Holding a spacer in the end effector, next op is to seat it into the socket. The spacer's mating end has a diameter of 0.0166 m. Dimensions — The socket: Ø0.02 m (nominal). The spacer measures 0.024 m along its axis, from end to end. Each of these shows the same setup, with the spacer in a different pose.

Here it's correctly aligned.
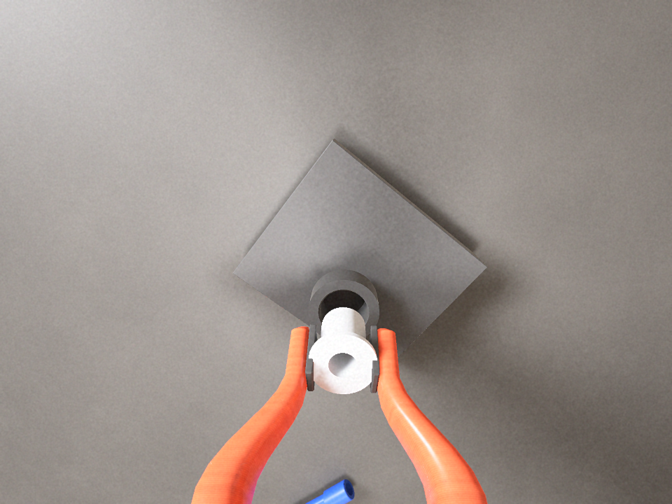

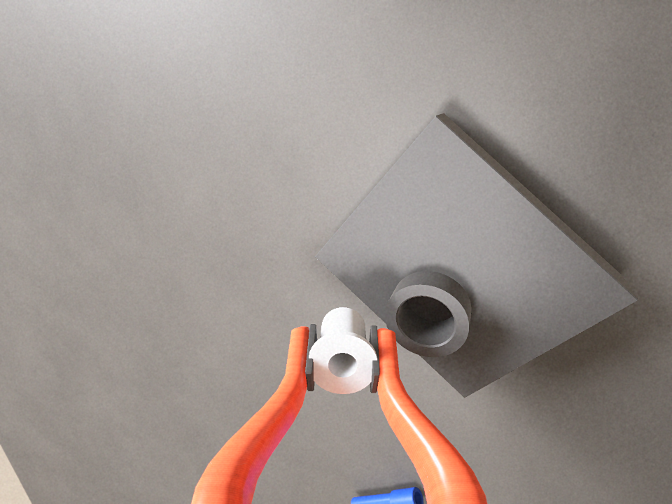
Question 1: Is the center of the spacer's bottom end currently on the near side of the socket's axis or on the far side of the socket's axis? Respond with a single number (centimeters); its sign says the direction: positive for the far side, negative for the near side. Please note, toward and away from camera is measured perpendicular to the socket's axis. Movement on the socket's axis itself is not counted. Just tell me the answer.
1.73
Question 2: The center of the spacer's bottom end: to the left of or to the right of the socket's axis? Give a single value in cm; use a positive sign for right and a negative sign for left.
-2.54
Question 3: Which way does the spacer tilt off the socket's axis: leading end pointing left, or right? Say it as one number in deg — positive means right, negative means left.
-18
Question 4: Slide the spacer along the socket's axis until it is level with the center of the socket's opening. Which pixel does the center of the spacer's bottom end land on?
(346, 322)
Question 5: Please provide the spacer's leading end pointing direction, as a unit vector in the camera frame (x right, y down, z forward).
[0.02, -0.31, 0.95]
